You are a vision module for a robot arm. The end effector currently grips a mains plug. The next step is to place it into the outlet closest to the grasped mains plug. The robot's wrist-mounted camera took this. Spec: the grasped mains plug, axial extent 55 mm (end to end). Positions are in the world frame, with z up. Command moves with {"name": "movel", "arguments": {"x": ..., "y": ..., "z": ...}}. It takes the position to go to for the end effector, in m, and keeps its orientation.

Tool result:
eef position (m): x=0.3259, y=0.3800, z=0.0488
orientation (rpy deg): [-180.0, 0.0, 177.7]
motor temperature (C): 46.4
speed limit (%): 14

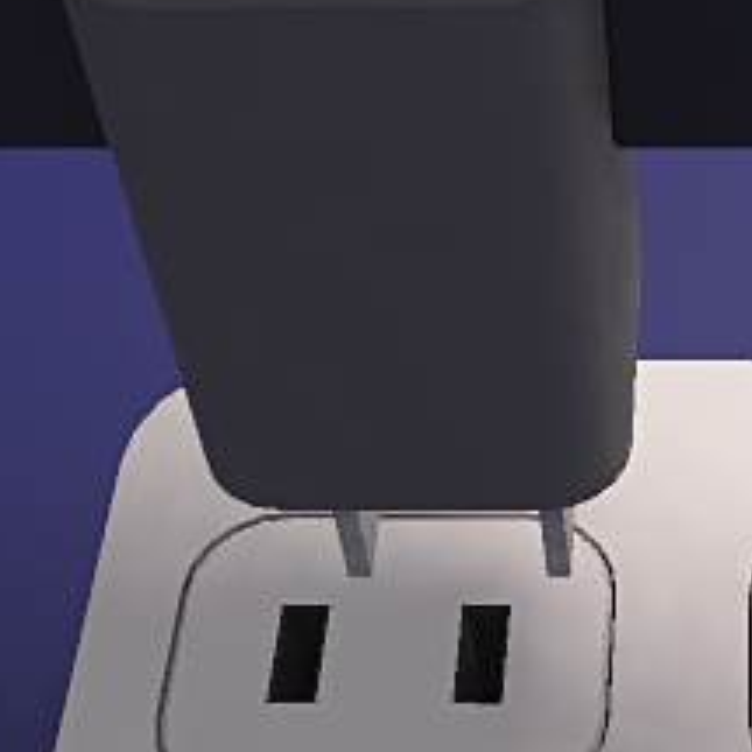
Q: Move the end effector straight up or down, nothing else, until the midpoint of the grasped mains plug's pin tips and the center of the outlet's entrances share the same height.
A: {"name": "movel", "arguments": {"x": 0.3259, "y": 0.3800, "z": 0.0362}}

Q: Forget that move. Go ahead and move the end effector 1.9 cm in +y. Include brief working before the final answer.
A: Now at x=0.3259, y=0.3800, z=0.0488
Move by x=0.0000, y=0.0190, z=0.0000
x: 0.3259 + 0.0000 = 0.3259
y: 0.3800 + 0.0190 = 0.3990
z: 0.0488 + 0.0000 = 0.0488
Final answer: {"name": "movel", "arguments": {"x": 0.3259, "y": 0.3990, "z": 0.0488}}
